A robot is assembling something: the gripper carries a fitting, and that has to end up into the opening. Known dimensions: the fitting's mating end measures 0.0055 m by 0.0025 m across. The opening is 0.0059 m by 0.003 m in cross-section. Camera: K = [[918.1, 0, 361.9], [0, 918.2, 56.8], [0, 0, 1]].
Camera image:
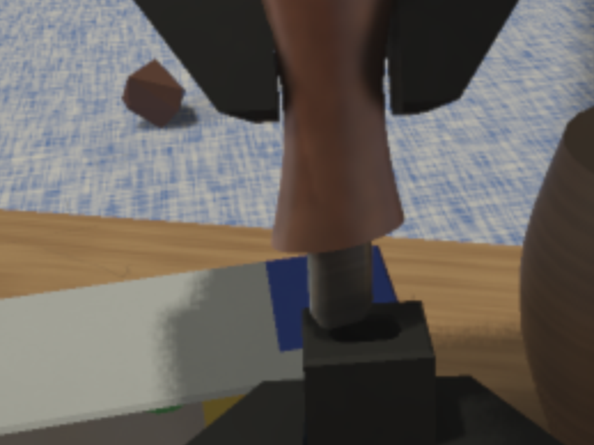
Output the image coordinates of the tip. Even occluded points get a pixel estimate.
(342, 318)

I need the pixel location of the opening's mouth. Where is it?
(365, 328)

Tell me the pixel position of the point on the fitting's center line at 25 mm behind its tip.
(332, 32)

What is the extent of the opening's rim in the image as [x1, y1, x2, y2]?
[330, 316, 400, 340]

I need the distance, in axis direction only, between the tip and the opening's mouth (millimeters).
0.9 mm

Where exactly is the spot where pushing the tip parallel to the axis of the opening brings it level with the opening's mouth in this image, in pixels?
(342, 327)

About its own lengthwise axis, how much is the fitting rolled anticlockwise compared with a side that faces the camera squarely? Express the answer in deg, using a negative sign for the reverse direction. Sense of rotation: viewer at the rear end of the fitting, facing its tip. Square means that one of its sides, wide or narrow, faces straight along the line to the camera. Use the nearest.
21.0

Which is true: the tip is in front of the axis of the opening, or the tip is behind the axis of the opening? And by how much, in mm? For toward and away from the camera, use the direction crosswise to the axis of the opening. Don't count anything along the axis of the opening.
Behind, 0.2 mm

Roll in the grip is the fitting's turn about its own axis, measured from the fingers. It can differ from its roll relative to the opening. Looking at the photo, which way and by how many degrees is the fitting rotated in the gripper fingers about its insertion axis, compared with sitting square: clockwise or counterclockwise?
counterclockwise, 18.8°

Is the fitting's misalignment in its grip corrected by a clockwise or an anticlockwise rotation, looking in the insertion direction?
Clockwise

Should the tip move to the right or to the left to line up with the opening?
Right

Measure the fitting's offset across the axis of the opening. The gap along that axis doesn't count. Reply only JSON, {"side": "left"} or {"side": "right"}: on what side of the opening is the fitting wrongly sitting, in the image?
{"side": "left"}

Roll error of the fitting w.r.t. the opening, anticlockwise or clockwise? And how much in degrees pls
Anticlockwise, 18.8°

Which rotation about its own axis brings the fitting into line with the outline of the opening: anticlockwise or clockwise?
Clockwise

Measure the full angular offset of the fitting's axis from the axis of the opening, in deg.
0.0°
